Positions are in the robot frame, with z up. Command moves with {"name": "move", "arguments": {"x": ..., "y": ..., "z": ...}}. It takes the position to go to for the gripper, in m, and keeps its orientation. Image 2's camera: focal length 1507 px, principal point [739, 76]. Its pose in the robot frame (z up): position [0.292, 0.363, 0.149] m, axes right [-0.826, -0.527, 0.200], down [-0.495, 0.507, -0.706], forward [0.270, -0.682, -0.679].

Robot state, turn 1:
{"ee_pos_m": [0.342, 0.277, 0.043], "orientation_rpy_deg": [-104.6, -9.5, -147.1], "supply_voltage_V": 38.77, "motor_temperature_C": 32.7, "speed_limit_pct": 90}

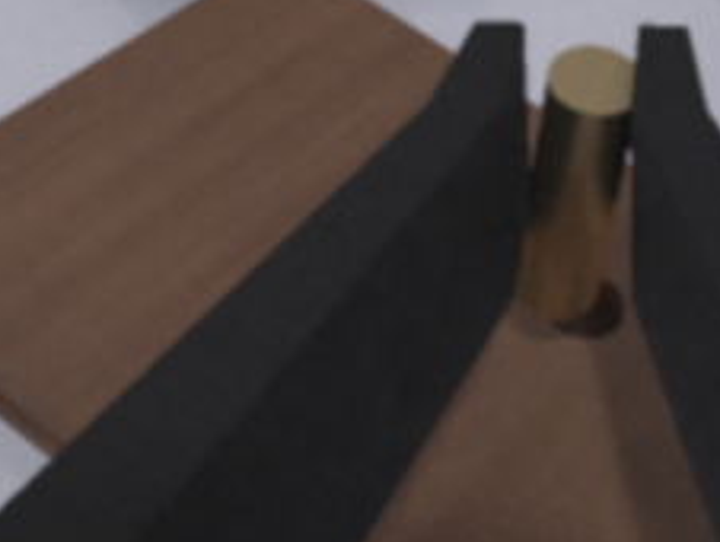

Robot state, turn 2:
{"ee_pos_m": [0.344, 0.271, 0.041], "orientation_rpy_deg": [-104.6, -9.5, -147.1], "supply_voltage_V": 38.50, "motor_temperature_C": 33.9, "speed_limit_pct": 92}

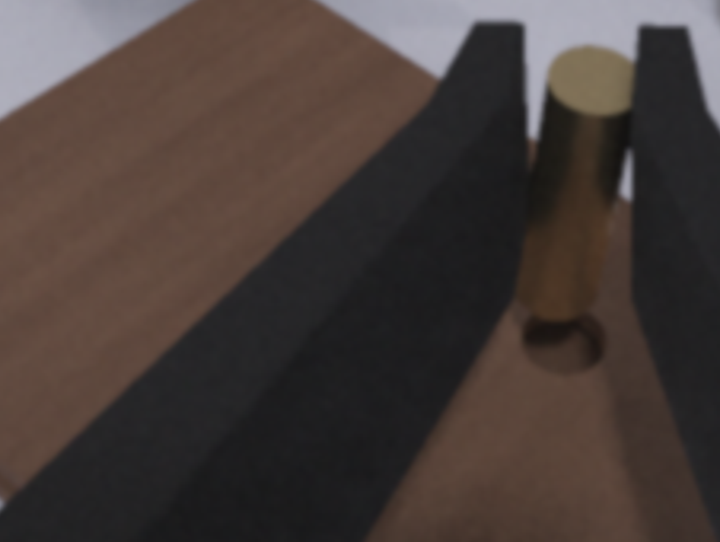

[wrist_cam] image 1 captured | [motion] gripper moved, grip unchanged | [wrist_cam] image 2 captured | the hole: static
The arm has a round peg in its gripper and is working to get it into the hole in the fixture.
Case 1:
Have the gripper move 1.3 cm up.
{"name": "move", "arguments": {"x": 0.344, "y": 0.271, "z": 0.054}}

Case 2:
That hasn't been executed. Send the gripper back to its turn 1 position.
{"name": "move", "arguments": {"x": 0.342, "y": 0.277, "z": 0.043}}
